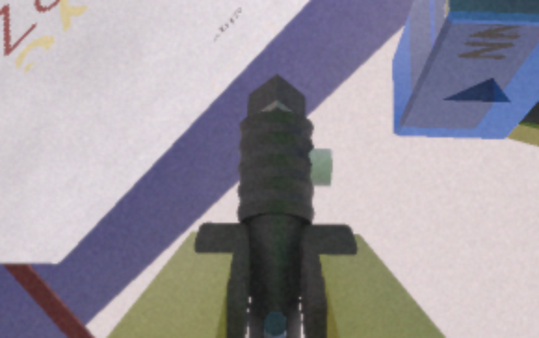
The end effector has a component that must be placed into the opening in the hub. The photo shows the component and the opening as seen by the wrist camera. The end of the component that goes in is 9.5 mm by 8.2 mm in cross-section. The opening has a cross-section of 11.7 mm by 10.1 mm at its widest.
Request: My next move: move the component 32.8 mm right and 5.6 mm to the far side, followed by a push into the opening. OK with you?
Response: Not yet. Swing the component's back end 3° to the far side, pivoting on its leading end. Then make that move, and guide it straight in.

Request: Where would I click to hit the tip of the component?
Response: (276, 87)

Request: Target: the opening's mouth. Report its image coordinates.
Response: (481, 93)

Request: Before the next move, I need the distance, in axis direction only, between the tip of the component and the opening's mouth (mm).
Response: 0.5

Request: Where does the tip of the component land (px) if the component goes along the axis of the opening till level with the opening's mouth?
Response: (276, 84)
